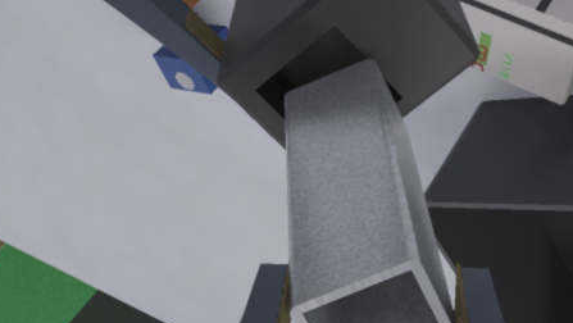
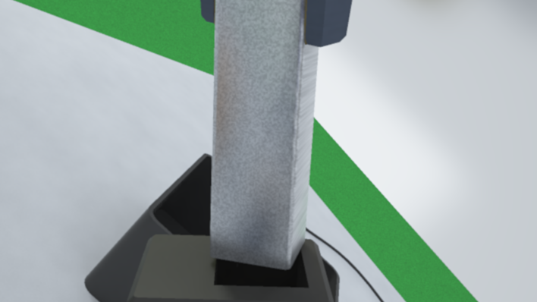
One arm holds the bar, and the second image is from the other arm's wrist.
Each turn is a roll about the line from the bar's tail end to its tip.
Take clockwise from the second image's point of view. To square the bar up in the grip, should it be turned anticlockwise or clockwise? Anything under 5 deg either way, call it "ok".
Clockwise
